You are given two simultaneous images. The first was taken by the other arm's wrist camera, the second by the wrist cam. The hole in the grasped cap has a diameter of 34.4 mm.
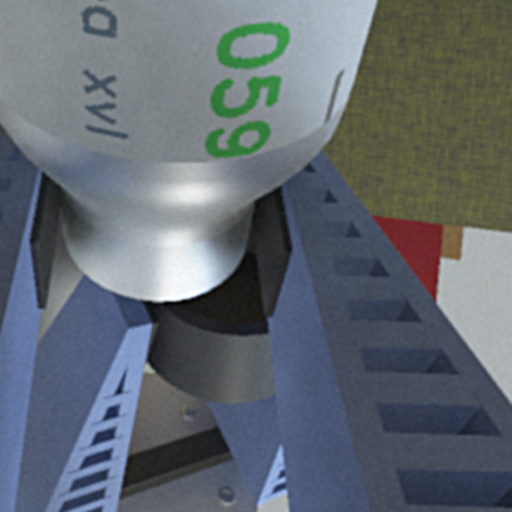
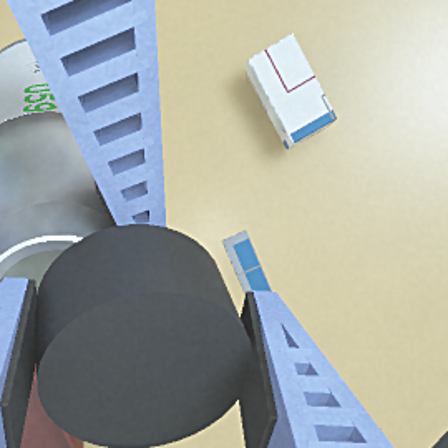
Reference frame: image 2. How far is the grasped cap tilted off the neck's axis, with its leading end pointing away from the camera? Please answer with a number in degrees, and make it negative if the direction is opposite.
2
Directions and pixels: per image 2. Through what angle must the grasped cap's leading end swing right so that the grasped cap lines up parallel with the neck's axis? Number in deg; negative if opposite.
1
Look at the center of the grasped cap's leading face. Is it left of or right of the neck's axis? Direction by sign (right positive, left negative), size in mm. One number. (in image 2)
15
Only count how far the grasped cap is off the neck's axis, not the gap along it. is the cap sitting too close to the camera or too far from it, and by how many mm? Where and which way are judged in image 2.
too close to the camera, 3 mm
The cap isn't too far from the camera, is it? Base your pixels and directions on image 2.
No, it isn't.
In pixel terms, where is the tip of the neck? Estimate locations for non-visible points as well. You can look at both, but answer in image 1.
(155, 226)
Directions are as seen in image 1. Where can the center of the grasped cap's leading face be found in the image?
(231, 248)
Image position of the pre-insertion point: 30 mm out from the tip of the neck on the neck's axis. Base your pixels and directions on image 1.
(148, 323)
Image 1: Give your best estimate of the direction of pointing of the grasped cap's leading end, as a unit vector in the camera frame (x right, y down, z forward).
[0.01, -0.79, -0.61]
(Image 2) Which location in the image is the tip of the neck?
(59, 301)
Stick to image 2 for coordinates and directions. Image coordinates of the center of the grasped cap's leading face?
(130, 305)
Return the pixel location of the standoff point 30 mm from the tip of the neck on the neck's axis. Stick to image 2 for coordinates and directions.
(64, 407)
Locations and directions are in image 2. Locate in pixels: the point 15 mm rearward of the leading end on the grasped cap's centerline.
(141, 354)
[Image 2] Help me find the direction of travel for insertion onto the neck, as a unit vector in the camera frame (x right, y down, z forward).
[-0.12, -0.65, 0.75]
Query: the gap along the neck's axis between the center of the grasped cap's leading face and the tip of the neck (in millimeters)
7
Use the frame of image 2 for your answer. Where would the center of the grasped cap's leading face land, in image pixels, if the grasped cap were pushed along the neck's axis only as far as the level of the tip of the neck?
(126, 284)
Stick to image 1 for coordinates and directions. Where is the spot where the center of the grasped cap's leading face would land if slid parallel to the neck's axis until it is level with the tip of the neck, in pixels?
(236, 222)
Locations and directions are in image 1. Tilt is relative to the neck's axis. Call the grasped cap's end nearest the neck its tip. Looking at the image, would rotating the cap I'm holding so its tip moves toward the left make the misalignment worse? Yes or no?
Yes
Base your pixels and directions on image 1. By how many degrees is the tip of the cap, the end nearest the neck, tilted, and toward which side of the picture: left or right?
2° to the left
